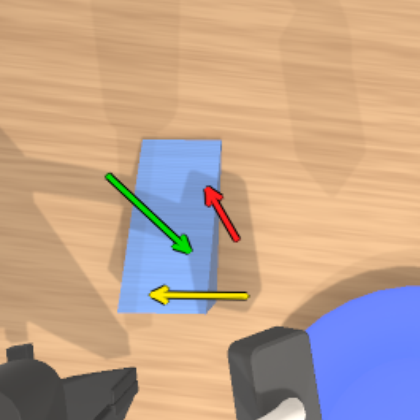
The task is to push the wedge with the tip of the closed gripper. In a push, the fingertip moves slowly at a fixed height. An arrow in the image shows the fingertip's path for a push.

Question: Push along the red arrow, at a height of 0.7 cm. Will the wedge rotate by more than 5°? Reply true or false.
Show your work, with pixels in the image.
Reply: The push goes from (236, 239) to (208, 189).
In the image, it goes mostly up.
The center of mass is at (174, 244).
The push's line passes right of the center of mass.
Pushing up, right of the center of mass, turns it counterclockwise.
Answer: true
